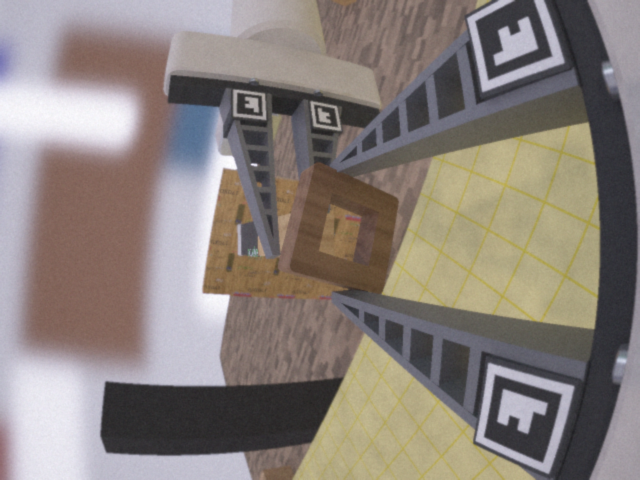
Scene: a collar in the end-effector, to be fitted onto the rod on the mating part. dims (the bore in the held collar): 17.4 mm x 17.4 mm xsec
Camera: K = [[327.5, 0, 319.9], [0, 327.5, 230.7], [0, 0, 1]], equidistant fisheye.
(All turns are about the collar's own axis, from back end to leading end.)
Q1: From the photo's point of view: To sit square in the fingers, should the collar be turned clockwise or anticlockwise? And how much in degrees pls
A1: Anticlockwise, 17°

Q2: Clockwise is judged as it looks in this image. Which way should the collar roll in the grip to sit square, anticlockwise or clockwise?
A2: Anticlockwise
